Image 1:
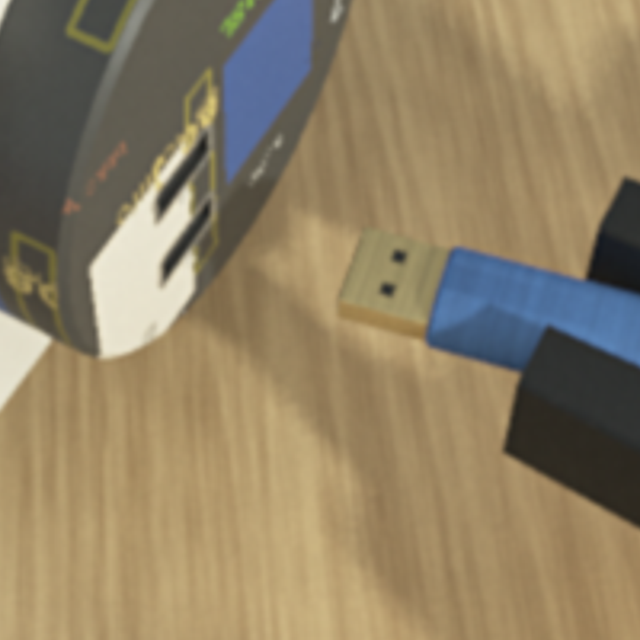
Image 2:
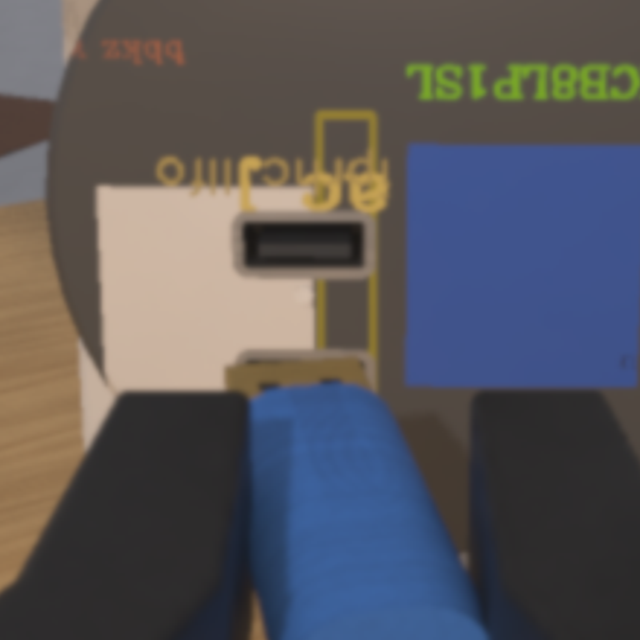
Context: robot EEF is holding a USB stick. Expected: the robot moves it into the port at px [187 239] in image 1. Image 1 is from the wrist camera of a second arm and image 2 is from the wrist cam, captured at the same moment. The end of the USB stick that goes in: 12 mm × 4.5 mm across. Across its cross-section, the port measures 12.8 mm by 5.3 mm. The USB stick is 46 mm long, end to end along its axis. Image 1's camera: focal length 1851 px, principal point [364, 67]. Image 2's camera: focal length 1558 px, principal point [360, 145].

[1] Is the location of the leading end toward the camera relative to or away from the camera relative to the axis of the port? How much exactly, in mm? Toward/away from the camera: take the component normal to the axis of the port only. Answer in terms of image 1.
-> Toward, 9 mm

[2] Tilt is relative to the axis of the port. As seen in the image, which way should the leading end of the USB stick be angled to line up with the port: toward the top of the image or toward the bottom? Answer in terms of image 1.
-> top

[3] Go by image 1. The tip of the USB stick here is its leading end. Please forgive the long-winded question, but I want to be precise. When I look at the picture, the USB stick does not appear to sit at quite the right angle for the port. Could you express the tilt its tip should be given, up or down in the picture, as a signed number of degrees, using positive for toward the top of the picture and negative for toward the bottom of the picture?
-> +9.8°

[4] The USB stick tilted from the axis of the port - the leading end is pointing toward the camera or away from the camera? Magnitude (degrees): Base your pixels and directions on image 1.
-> Toward, 5.1°

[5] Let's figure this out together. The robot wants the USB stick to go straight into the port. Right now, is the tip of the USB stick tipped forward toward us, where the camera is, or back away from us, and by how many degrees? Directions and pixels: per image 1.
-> Forward toward us, 5.1 degrees.

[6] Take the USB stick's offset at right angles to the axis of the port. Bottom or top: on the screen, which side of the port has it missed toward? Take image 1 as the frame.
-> top

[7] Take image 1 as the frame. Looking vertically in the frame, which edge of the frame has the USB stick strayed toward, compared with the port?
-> The top edge

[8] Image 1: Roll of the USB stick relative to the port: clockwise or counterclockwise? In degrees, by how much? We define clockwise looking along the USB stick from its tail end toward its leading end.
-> 0.0°
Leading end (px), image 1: [350, 270]
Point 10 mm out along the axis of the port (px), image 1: [249, 269]
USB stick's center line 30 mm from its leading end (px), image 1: [575, 332]
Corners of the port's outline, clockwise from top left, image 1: [210, 195], [211, 216], [163, 283], [161, 262]
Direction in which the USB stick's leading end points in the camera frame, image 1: [-0.96, -0.25, 0.16]
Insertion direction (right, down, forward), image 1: [-0.88, -0.39, 0.27]
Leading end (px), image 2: [291, 383]
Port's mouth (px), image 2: [305, 382]
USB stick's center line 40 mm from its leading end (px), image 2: [373, 625]
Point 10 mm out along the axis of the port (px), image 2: [299, 422]
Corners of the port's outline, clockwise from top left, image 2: [244, 358], [365, 359], [365, 405], [245, 404]
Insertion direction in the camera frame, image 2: [0.02, -0.26, 0.97]
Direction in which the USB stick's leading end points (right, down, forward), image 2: [-0.17, -0.25, 0.95]
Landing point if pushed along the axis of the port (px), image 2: [306, 286]
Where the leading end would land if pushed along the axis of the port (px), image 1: [185, 192]
